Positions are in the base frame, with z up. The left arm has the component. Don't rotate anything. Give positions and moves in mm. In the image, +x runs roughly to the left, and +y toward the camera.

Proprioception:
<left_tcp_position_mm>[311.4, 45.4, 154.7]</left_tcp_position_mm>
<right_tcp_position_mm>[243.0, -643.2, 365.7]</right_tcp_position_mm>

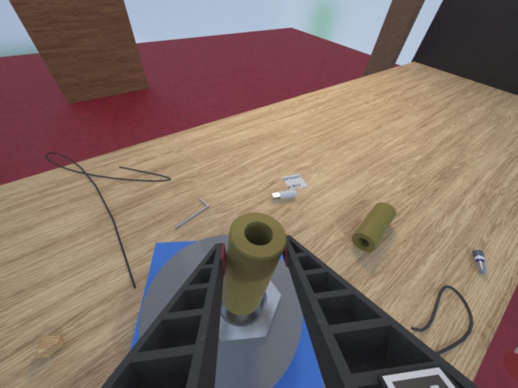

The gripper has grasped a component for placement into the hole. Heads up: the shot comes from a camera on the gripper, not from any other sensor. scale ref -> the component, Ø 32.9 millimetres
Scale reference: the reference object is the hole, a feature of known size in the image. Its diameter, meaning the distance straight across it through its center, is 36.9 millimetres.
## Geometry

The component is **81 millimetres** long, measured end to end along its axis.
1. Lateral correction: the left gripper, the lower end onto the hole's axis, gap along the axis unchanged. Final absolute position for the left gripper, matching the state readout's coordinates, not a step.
[311.5, 47.7, 154.7]
